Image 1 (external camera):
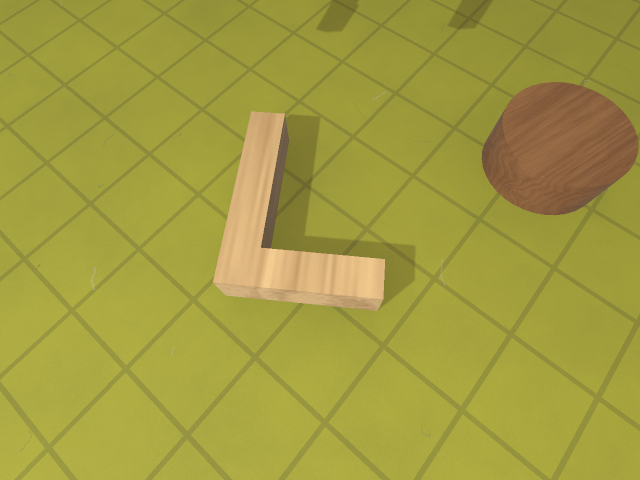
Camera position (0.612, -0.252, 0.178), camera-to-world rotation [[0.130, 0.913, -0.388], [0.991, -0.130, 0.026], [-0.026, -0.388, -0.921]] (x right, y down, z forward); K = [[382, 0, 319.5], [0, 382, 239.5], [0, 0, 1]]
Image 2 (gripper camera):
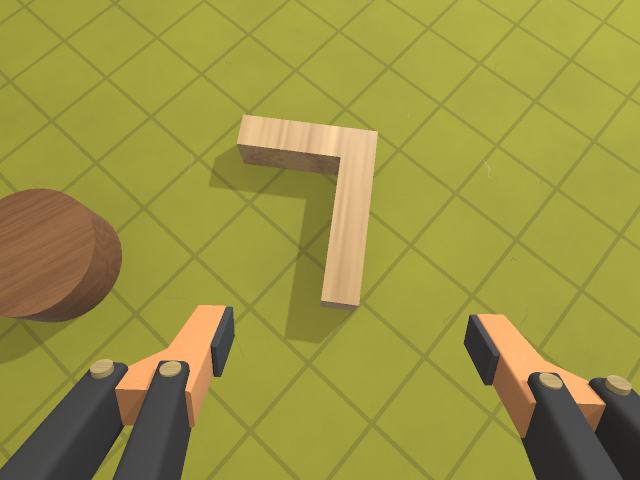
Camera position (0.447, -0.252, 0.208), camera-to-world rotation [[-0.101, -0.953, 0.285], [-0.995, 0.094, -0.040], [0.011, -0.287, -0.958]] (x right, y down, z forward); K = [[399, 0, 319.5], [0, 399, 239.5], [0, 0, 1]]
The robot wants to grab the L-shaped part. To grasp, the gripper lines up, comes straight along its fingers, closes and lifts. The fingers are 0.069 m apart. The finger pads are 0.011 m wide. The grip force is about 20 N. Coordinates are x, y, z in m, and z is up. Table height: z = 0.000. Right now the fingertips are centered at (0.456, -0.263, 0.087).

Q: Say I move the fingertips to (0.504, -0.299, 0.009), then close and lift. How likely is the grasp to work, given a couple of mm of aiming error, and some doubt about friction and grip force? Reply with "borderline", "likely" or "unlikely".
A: borderline

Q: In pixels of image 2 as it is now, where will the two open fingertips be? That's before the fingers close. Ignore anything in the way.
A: (329, 234) and (461, 238)

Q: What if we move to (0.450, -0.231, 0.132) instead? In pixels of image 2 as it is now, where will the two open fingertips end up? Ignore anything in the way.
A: (12, 349) and (393, 361)

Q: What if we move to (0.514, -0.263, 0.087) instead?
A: (227, 148) and (430, 155)

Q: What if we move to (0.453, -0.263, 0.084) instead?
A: (236, 330) and (464, 337)

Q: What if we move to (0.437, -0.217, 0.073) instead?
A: (99, 400) and (318, 407)

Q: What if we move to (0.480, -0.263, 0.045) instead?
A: (251, 272) and (417, 277)

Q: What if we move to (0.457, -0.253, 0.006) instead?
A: (245, 335) and (385, 340)

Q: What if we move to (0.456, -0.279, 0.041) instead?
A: (296, 327) and (465, 332)

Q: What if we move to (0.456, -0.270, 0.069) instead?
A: (265, 323) and (468, 330)
